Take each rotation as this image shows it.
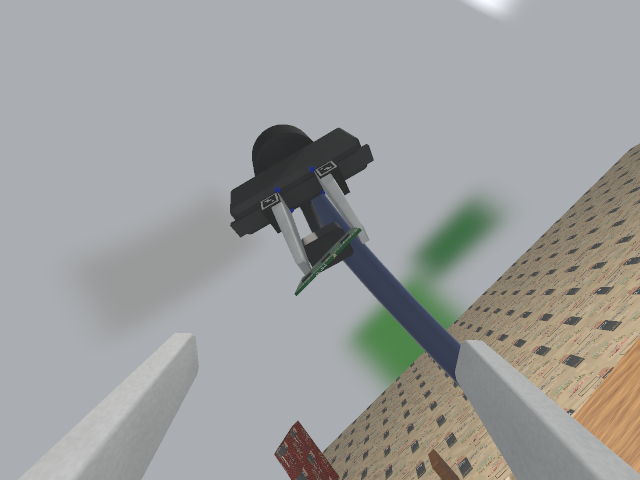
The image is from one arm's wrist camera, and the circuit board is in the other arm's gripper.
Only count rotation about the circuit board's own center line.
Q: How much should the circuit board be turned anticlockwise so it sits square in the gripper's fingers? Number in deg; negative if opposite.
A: -16
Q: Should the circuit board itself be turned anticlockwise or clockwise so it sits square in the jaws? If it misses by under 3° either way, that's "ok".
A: Clockwise
